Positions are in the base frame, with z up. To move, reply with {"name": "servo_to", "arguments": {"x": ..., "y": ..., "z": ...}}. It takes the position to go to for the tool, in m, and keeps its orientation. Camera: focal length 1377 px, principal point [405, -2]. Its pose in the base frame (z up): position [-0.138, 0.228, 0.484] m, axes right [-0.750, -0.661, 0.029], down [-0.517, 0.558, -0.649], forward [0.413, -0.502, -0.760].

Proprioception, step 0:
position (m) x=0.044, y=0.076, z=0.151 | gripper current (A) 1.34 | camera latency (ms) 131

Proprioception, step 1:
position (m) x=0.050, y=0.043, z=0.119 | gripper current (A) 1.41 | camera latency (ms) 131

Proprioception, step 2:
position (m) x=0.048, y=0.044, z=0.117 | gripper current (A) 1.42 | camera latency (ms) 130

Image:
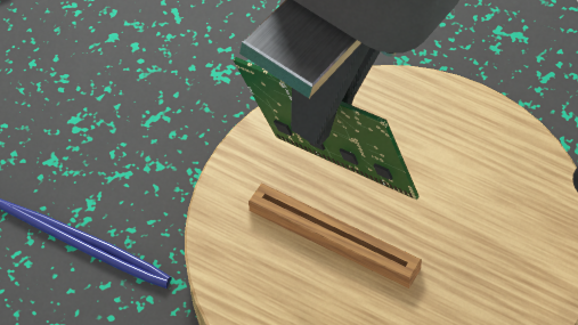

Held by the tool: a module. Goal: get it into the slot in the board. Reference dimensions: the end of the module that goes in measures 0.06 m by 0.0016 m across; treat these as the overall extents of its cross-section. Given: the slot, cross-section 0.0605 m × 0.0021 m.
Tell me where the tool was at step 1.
x=0.050, y=0.043, z=0.119
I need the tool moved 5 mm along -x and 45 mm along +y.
{"name": "servo_to", "arguments": {"x": 0.043, "y": 0.089, "z": 0.117}}
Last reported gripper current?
1.42 A
